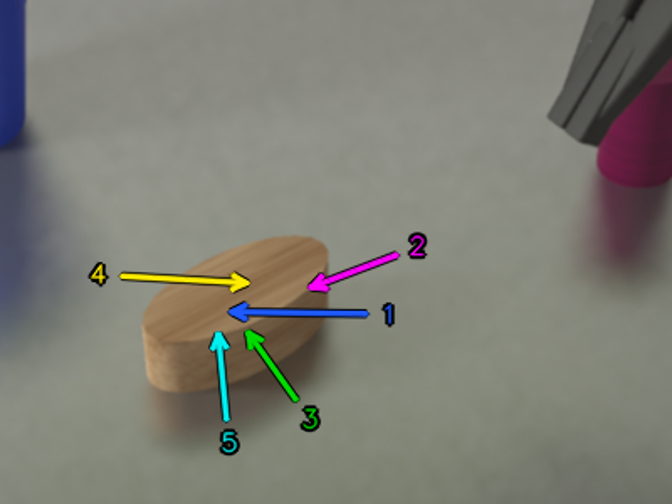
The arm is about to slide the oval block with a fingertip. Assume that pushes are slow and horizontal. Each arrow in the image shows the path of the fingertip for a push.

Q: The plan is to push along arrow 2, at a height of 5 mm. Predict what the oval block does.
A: It slides along with almost no turn.
